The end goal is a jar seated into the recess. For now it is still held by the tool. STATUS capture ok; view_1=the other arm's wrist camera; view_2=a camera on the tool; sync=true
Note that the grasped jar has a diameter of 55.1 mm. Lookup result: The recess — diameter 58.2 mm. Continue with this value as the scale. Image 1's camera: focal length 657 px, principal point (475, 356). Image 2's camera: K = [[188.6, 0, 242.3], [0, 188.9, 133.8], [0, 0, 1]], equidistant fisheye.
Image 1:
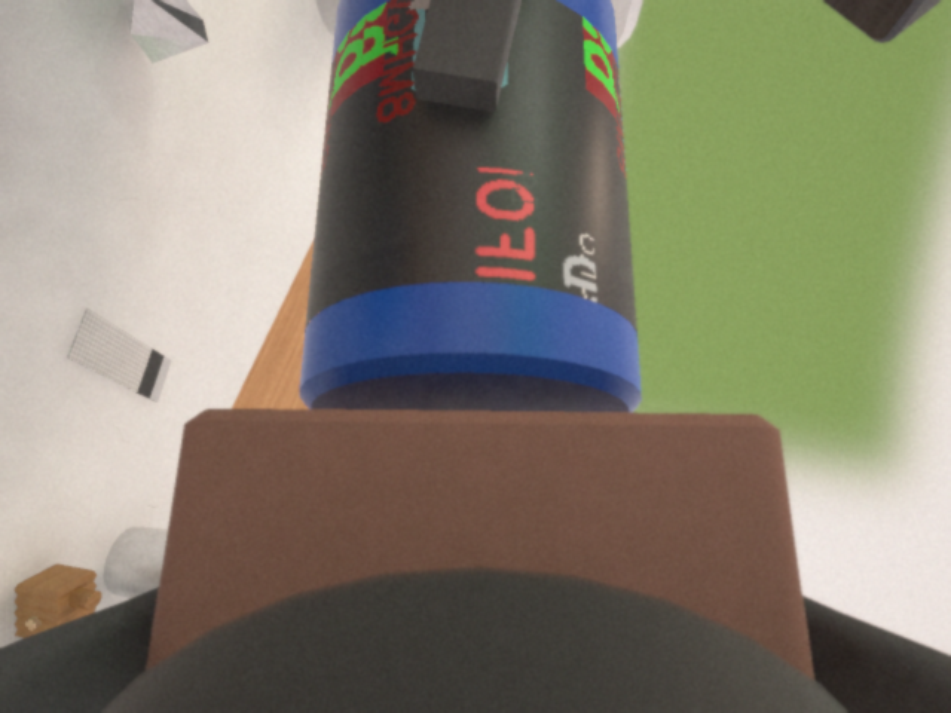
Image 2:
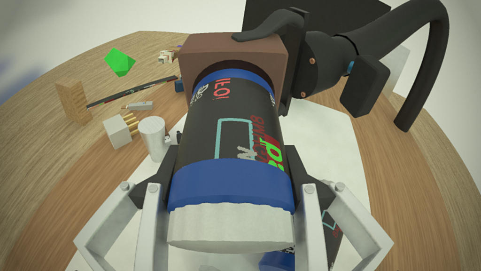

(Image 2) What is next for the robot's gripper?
It's lined up and straight, so guide it straight in.
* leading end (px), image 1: (470, 417)
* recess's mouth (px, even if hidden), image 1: (469, 457)
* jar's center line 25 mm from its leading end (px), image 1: (472, 278)
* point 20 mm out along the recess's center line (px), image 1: (471, 340)
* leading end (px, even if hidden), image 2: (233, 102)
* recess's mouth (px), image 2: (233, 96)
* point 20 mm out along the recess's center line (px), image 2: (232, 116)
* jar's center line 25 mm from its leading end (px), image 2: (232, 130)
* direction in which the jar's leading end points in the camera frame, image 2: [-0.02, -0.76, 0.65]
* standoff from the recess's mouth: 7 mm
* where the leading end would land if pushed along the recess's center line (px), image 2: (233, 96)
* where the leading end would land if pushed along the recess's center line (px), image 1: (469, 457)
